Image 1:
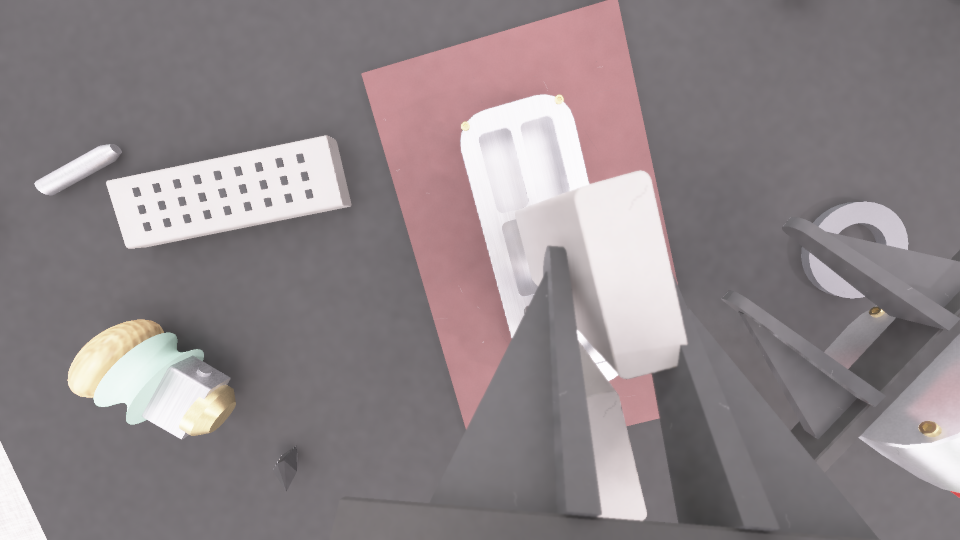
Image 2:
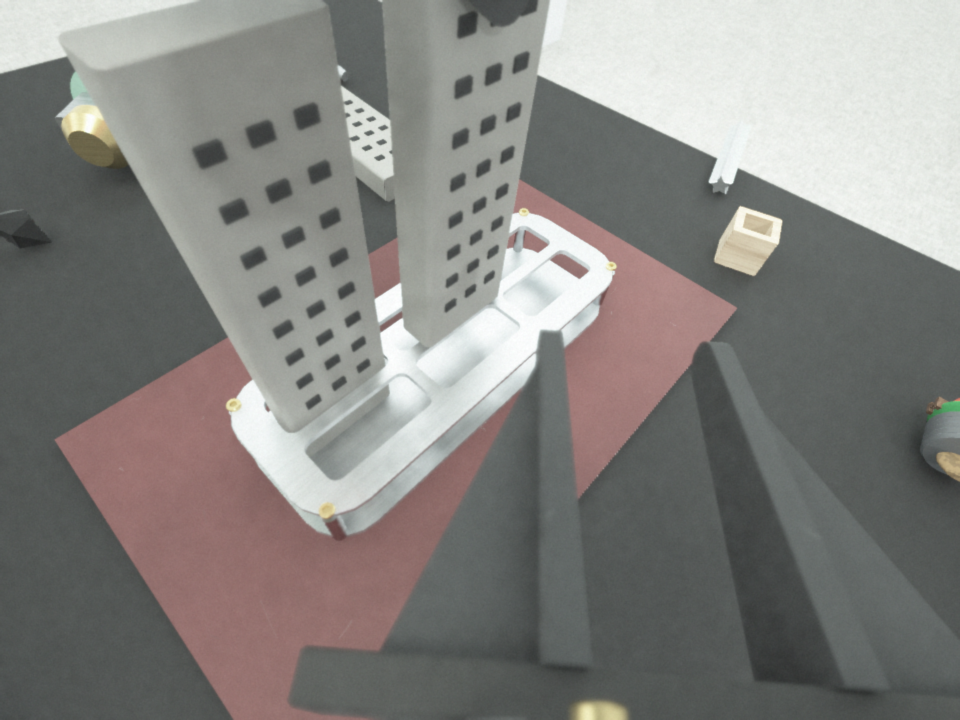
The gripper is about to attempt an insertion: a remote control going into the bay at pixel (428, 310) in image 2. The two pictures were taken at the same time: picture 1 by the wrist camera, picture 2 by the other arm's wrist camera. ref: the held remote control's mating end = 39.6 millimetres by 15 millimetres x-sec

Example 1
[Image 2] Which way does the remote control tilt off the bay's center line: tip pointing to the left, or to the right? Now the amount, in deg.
Left, 1.3 degrees
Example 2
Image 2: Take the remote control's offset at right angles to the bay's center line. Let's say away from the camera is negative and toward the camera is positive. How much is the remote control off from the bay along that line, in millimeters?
+1.2 mm
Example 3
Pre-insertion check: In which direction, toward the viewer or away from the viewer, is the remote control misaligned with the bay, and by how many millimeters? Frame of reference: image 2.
Toward the viewer, 1.2 mm
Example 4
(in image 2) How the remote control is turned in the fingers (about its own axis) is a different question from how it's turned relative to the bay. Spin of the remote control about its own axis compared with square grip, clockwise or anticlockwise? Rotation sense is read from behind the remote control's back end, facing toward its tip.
Anticlockwise
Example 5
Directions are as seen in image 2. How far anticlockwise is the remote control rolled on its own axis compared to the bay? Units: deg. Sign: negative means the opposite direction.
0.3
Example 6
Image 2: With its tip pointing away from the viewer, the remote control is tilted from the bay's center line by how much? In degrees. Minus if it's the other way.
0.7
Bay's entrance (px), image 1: [526, 257]
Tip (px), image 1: [537, 243]
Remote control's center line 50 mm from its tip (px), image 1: [555, 250]
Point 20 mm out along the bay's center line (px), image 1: [530, 261]
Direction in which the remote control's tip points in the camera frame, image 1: [-0.01, -0.11, 0.99]
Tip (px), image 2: [452, 310]
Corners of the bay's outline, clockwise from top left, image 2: [371, 326], [451, 272], [482, 295], [402, 354]
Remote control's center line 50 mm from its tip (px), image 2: [459, 201]
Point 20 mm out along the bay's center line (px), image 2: [427, 272]
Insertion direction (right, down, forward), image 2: [-0.07, 0.59, 0.81]
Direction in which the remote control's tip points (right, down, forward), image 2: [-0.09, 0.58, 0.81]
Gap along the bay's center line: 1.6 mm
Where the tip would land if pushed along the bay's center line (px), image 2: [452, 313]
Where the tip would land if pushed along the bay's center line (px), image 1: [536, 243]
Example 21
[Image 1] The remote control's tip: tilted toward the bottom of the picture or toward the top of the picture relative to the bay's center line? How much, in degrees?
Down, 0.8 degrees
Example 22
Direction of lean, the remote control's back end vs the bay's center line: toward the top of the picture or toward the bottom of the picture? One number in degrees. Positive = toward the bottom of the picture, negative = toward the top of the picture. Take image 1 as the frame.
-0.8
